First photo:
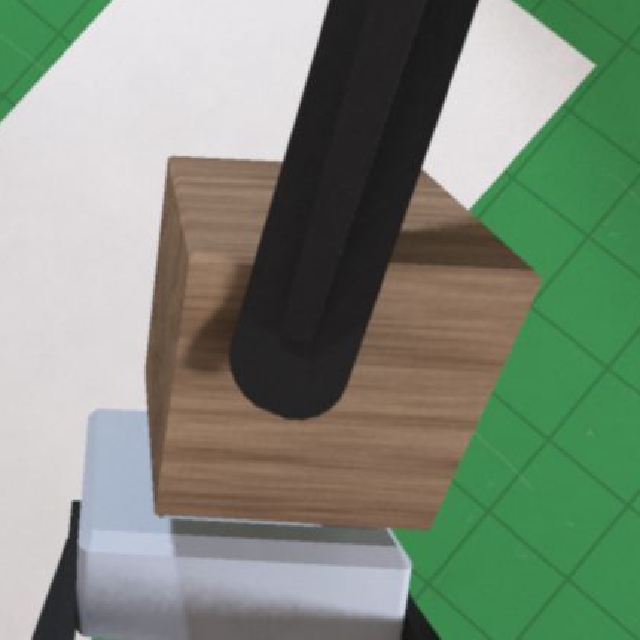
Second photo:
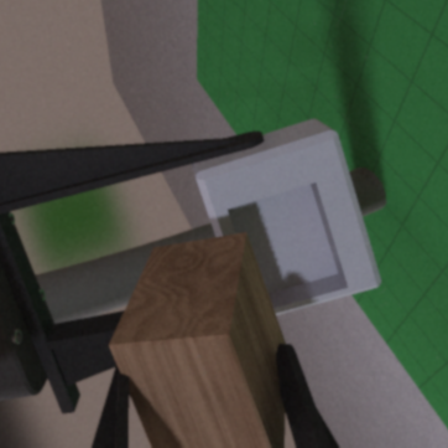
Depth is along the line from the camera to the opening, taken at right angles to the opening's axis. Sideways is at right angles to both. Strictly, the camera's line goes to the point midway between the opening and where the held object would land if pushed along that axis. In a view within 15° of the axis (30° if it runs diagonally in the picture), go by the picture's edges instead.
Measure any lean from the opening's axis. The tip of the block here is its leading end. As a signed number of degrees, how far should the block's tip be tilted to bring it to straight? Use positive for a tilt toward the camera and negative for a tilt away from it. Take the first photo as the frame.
+16°

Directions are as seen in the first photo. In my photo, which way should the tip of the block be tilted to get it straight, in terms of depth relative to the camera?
Toward the camera

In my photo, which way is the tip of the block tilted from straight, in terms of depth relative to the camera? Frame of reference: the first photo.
Away from the camera

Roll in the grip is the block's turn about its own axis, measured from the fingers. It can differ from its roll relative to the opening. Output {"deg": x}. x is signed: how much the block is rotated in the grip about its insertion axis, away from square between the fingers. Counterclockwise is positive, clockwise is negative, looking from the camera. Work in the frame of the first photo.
{"deg": 26}

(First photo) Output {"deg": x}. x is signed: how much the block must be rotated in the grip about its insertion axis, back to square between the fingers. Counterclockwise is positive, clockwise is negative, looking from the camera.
{"deg": -26}

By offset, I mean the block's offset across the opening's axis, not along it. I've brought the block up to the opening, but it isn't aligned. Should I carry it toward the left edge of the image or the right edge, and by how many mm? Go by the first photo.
The left edge, 2.3 mm

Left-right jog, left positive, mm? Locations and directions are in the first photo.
2.3 mm

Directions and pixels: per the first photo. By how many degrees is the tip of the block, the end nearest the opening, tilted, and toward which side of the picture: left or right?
6° to the left

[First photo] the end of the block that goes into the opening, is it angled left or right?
left

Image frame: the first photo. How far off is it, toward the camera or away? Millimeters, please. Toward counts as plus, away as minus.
+23.3 mm

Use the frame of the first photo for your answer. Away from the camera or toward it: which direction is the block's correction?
Away from the camera.
